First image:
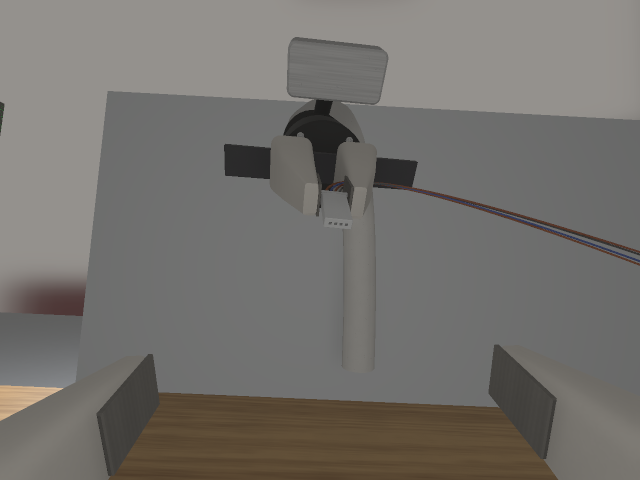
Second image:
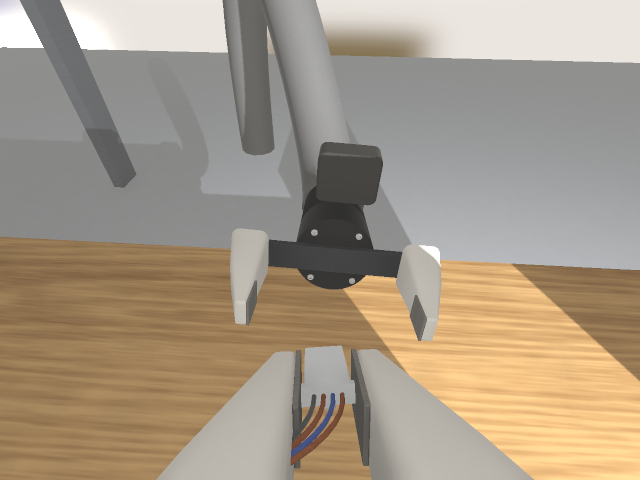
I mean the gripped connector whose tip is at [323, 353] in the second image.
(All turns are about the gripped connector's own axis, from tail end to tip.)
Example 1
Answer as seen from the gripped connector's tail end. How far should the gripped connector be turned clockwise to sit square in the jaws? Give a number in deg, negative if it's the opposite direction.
2
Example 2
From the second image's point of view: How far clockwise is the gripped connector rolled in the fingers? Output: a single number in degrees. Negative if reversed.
-2
